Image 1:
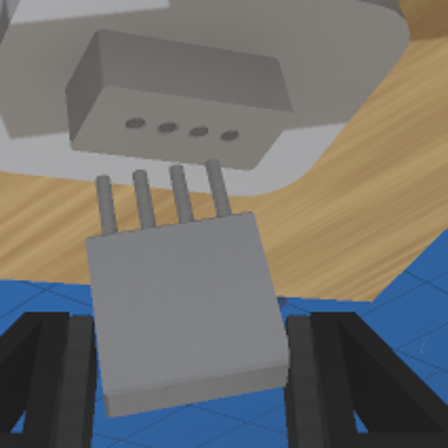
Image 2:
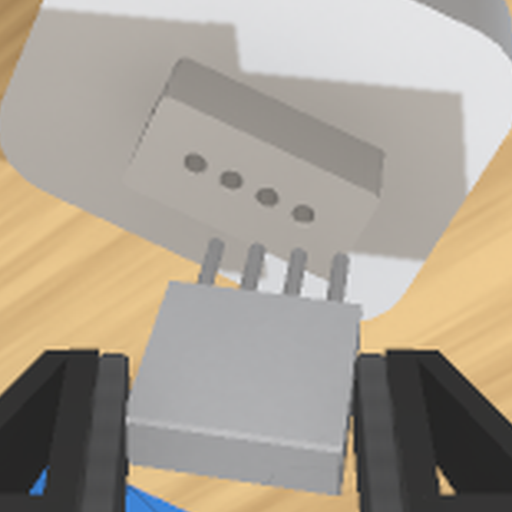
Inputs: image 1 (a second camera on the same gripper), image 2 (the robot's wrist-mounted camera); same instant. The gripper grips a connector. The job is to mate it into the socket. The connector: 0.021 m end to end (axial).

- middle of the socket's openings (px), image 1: (183, 131)
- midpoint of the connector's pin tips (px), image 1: (157, 171)
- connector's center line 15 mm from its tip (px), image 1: (185, 317)
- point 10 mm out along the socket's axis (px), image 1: (200, 218)
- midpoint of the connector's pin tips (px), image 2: (278, 252)
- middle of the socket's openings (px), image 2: (248, 190)
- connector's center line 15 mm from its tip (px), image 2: (247, 388)
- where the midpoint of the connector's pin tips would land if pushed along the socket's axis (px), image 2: (286, 213)
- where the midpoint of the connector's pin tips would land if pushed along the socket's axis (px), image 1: (150, 123)

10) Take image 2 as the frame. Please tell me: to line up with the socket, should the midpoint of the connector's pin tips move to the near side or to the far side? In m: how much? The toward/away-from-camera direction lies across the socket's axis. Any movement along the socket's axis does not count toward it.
0.001 m to the near side

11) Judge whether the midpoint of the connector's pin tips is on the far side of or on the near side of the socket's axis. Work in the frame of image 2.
far side

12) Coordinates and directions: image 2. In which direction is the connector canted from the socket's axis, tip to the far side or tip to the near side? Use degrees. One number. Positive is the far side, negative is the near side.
-2

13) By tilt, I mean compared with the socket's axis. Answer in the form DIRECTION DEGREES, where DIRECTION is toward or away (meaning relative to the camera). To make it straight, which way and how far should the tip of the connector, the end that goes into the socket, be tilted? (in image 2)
away 2

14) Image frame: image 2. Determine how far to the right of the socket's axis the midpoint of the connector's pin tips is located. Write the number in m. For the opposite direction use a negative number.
0.004

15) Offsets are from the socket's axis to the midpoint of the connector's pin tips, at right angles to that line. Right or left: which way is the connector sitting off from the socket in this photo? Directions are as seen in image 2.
right

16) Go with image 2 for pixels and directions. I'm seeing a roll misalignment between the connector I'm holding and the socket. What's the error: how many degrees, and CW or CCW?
23° CCW

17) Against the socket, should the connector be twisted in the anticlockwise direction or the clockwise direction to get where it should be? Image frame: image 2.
clockwise
